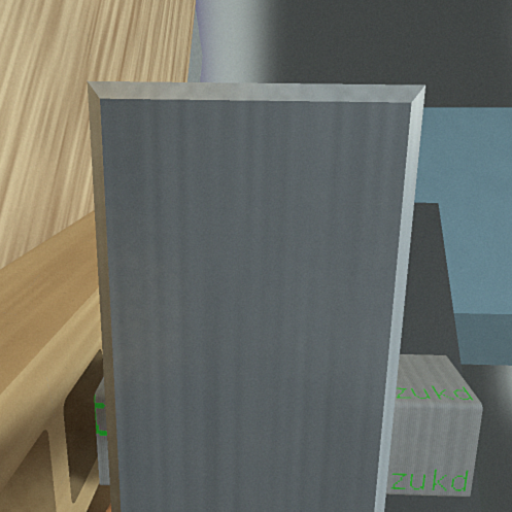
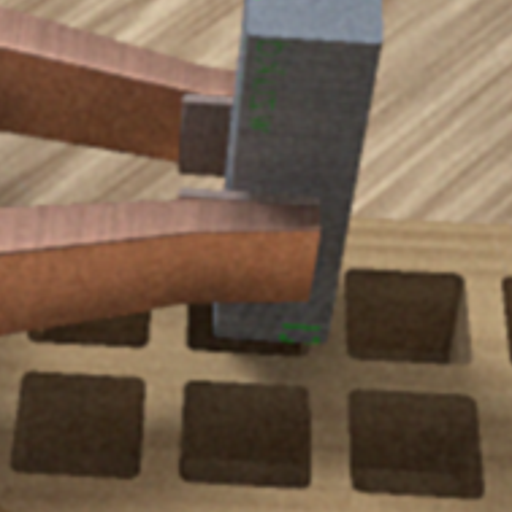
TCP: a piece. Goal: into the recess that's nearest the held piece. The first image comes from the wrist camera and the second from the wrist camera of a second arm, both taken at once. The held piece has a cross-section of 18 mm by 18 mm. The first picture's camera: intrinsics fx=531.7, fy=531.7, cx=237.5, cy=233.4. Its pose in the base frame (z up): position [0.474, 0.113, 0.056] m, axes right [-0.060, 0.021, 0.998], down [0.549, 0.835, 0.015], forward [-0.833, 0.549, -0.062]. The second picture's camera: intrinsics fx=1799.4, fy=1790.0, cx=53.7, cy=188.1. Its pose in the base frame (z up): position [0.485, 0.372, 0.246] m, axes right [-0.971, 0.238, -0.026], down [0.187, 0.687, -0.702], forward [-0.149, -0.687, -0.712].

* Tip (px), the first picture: (110, 411)
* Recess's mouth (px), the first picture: (88, 421)
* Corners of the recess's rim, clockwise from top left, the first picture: (101, 345), (107, 435), (72, 508), (62, 402)
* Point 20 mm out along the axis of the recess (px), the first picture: (198, 425)
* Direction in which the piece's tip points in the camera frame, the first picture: [-1.00, -0.02, 0.03]
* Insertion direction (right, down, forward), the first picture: [-1.00, -0.02, 0.06]
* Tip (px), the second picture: (270, 297)
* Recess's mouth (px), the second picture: (248, 307)
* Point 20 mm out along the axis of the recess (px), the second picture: (254, 223)
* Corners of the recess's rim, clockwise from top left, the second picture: (189, 259), (309, 265), (310, 357), (184, 351)
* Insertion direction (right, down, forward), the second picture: [0.03, 0.70, 0.71]
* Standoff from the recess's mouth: 3 mm
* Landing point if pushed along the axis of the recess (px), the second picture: (269, 309)
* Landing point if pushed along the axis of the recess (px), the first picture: (94, 411)
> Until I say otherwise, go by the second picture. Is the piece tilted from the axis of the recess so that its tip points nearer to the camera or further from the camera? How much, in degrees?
Further, 0.6 degrees
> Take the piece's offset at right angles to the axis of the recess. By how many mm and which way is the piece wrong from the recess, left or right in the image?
3 mm right
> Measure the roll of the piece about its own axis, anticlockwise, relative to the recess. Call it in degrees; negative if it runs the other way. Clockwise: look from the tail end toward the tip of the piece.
0.0
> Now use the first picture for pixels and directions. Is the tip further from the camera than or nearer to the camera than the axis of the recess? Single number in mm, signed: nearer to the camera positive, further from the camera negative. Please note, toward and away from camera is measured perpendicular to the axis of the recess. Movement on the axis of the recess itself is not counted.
-3
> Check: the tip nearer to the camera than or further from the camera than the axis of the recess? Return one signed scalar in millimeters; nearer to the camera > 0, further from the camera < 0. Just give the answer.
-3
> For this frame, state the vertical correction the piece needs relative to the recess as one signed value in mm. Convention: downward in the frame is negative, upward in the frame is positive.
-2 mm
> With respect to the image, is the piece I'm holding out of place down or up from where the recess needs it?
up
